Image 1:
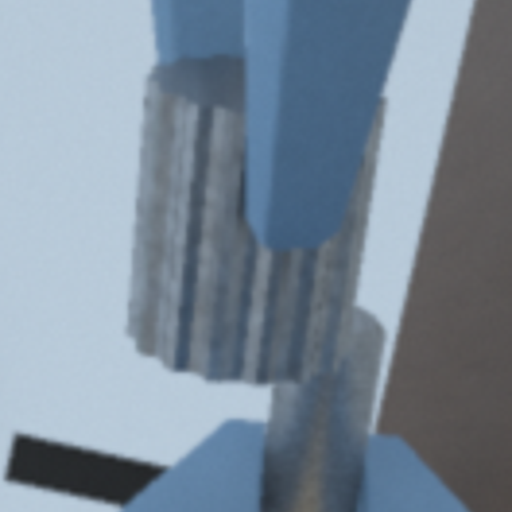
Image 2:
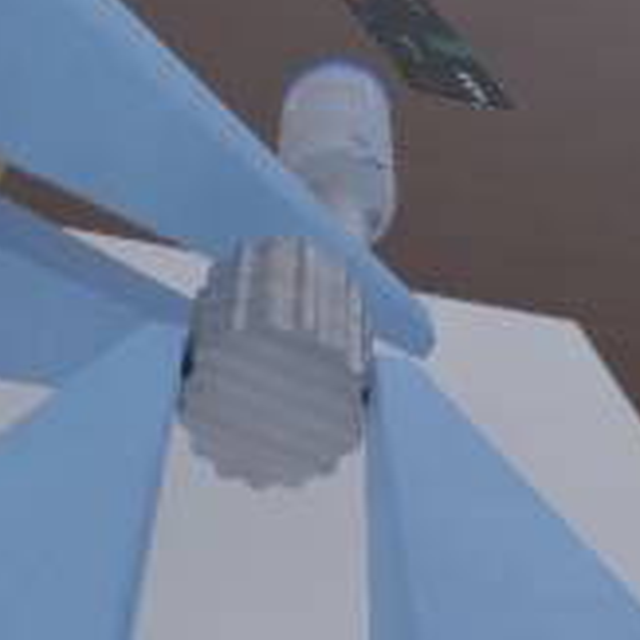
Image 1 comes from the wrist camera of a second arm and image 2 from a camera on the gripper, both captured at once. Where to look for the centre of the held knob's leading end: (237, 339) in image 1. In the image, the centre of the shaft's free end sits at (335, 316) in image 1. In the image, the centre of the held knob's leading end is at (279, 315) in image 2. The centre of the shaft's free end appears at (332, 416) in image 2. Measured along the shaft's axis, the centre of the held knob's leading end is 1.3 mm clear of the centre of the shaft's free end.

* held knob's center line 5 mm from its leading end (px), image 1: (245, 269)
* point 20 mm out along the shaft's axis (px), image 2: (331, 536)

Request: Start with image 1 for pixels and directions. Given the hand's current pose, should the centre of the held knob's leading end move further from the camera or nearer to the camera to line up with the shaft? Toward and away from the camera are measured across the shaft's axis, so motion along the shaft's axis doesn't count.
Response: further

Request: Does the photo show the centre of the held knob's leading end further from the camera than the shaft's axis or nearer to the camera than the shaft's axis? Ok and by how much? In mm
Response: nearer, 9.5 mm

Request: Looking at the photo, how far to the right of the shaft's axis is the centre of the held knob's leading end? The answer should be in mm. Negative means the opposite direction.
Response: -6.6

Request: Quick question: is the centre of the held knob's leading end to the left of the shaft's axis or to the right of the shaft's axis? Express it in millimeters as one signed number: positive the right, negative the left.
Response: -6.6
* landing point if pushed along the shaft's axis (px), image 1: (235, 356)
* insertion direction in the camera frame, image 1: [-0.08, 0.85, 0.52]
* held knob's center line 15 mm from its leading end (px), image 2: (273, 396)
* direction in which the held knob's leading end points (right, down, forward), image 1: [-0.08, 0.85, 0.52]
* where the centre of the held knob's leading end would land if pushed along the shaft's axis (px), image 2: (279, 309)
